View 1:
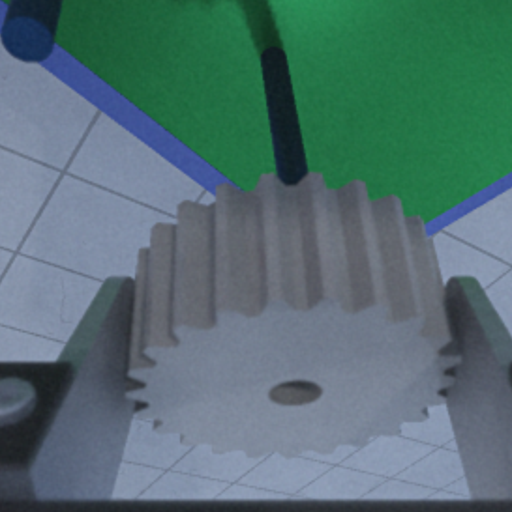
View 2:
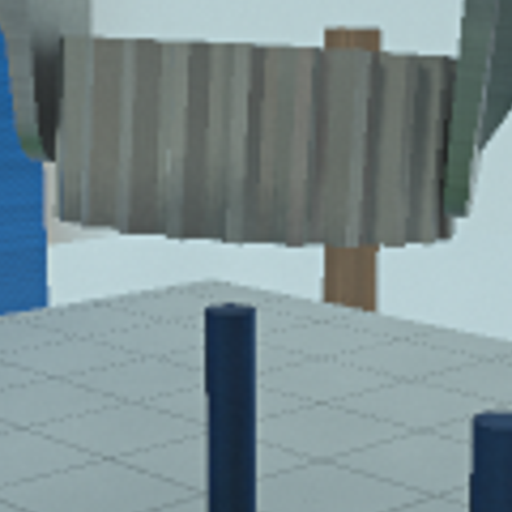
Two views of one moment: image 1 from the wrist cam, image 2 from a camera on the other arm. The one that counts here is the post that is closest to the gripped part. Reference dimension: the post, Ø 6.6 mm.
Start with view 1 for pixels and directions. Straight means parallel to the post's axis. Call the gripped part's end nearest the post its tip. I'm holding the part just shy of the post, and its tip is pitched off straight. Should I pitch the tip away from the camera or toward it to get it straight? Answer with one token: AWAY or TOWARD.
AWAY
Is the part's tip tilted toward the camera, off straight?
Yes.
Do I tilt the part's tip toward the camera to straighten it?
No.
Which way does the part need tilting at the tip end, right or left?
Left
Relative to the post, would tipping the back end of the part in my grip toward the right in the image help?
Yes
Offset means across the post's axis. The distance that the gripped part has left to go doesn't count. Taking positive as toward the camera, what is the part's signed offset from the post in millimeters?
+8.6 mm
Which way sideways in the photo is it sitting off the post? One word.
left
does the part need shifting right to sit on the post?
yes
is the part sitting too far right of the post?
no
